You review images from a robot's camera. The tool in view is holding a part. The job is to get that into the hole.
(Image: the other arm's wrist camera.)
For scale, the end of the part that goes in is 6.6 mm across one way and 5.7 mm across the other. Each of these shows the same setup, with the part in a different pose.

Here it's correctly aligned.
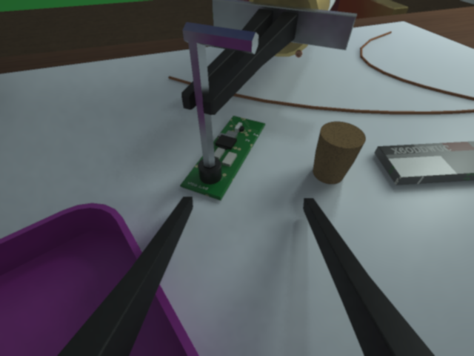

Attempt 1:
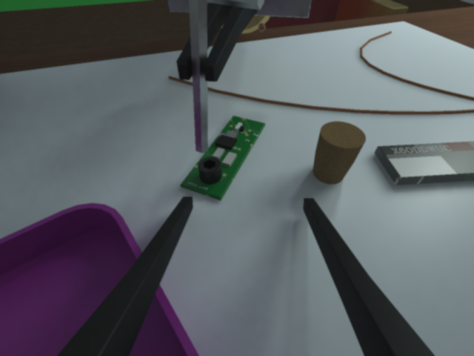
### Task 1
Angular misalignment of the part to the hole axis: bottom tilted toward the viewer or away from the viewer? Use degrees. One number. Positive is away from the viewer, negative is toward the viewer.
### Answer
-6

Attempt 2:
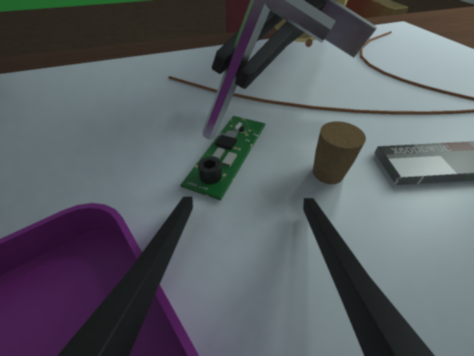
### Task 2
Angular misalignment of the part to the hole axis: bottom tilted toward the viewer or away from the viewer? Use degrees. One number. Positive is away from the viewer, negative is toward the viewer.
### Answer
10

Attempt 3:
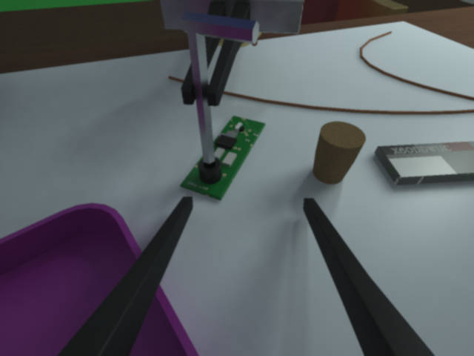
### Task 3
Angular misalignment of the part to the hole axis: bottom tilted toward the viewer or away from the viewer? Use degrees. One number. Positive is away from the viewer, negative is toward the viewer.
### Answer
0

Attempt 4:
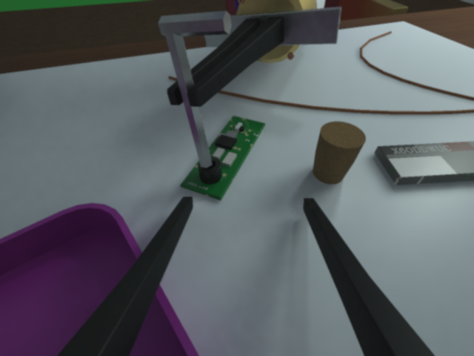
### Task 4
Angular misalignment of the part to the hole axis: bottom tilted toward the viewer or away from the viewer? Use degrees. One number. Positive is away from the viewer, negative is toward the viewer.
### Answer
-7

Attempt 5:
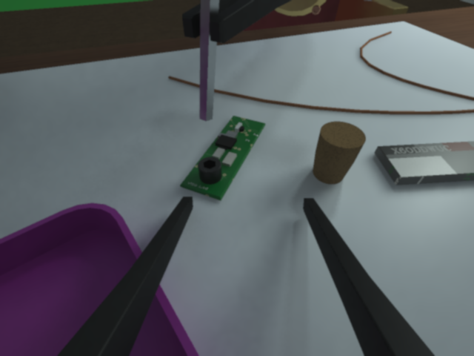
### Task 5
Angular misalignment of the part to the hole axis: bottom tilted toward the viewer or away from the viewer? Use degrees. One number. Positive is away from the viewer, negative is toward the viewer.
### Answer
2
